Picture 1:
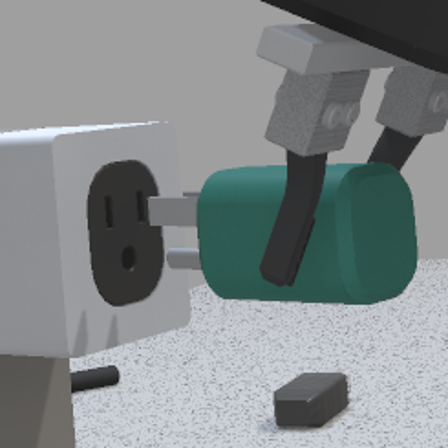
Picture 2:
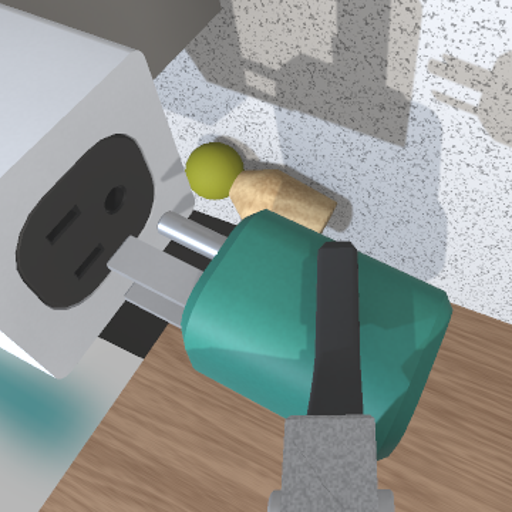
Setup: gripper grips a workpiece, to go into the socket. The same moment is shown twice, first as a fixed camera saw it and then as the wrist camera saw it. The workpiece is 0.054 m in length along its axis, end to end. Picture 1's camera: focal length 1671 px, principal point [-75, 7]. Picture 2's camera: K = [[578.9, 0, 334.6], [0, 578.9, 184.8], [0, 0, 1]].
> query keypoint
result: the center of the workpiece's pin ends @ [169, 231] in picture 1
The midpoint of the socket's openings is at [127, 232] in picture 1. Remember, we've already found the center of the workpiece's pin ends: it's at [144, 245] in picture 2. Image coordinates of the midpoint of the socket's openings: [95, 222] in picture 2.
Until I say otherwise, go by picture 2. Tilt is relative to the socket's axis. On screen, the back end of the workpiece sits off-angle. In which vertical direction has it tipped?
Down
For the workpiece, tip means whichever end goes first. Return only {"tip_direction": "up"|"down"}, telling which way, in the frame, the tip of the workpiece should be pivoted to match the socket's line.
{"tip_direction": "down"}
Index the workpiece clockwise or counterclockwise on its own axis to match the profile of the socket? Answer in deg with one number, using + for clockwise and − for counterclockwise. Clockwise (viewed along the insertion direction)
0
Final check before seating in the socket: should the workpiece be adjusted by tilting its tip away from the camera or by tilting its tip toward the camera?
It should be adjusted by tilting its tip 5° away from the camera.
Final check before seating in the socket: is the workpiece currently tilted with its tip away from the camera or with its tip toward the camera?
It is tilted with its tip 5° toward the camera.
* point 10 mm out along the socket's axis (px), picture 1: [164, 232]
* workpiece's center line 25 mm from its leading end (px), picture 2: [264, 305]
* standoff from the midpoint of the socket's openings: 0.0113 m
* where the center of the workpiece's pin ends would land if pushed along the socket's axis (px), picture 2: [95, 223]
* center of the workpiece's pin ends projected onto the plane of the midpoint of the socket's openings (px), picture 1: [127, 231]
